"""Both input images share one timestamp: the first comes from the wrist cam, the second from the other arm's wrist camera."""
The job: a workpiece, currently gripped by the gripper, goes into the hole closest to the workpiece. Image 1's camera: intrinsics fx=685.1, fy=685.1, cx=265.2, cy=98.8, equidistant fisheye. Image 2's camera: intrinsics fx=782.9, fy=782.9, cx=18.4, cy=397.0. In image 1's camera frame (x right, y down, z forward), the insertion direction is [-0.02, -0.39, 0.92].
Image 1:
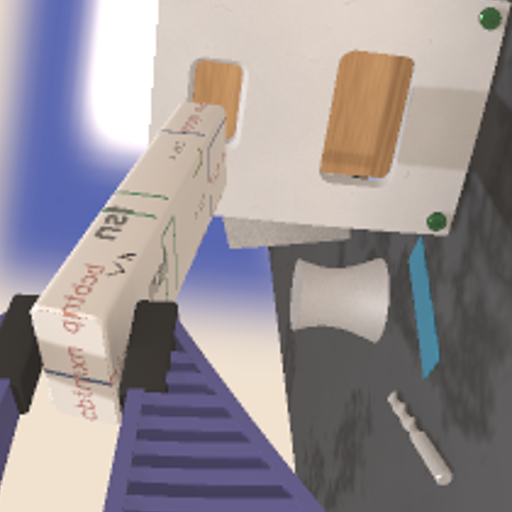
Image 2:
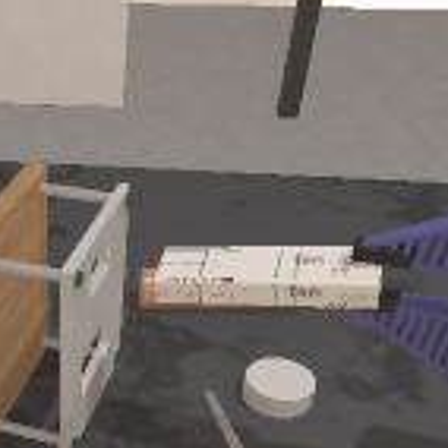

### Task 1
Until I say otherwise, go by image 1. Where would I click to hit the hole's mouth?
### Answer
(215, 105)

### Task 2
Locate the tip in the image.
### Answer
(202, 146)

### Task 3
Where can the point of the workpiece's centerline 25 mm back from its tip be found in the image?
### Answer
(175, 194)

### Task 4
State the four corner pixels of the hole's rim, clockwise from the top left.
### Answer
(196, 61), (244, 67), (234, 147), (188, 142)

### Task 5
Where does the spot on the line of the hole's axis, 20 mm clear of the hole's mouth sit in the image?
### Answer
(211, 136)

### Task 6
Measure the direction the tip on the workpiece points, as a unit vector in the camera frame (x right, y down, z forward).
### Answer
[0.16, -0.36, 0.92]

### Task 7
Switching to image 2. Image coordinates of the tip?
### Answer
(161, 274)

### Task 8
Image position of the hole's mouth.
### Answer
(100, 267)

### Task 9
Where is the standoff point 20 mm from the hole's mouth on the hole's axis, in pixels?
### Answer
(146, 275)

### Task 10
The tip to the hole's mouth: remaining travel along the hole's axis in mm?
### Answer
26 mm

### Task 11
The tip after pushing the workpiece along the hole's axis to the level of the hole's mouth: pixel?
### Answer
(100, 263)

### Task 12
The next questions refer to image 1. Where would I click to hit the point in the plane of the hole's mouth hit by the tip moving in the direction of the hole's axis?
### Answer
(208, 105)

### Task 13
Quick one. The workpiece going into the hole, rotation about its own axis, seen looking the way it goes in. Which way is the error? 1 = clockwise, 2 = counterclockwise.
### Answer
2

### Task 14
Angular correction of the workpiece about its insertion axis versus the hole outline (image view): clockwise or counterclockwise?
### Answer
clockwise

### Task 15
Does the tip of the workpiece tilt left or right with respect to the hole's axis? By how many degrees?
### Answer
11° right

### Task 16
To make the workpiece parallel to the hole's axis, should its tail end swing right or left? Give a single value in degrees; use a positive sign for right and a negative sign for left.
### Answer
11

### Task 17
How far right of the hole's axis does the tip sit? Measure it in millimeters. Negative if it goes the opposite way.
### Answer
-2

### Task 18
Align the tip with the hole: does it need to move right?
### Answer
Yes
